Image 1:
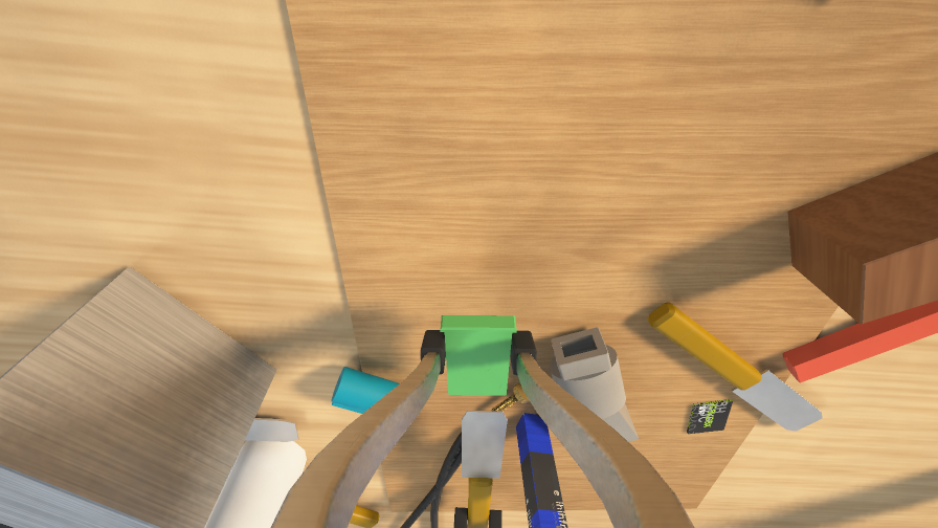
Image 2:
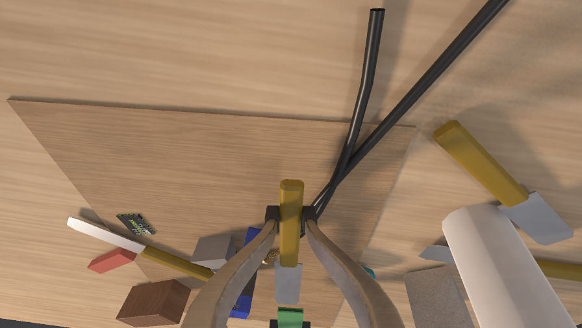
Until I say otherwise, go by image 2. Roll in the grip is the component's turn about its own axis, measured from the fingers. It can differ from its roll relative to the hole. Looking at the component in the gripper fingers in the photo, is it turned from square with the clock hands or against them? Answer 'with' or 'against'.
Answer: with
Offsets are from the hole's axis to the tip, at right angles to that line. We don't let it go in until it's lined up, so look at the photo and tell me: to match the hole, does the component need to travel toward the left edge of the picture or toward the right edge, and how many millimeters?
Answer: Toward the right edge, 4.0 mm
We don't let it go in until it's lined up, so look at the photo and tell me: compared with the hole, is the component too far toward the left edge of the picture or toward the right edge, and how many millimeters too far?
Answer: Toward the left edge, 4.0 mm
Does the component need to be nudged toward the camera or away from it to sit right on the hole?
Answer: Away from it
